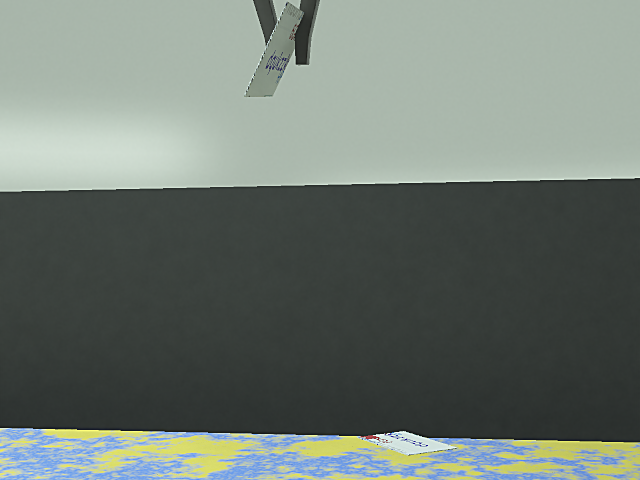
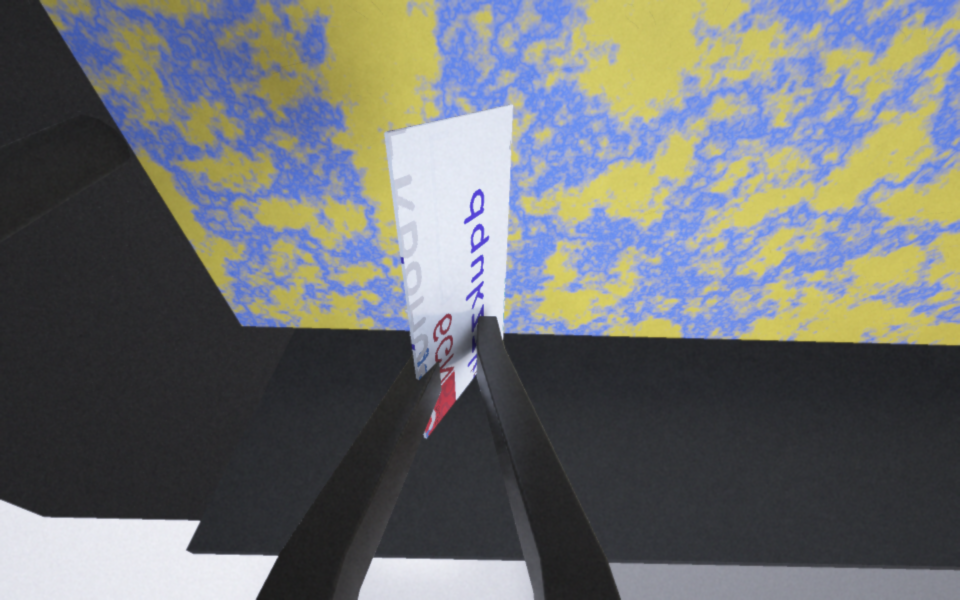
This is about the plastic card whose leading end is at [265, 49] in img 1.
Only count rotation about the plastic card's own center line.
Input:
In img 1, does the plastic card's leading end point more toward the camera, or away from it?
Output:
toward

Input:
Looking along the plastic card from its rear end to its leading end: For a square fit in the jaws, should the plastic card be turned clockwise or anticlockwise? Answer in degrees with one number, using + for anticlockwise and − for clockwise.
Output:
-28

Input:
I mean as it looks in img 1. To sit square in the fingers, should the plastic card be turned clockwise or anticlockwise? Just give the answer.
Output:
anticlockwise
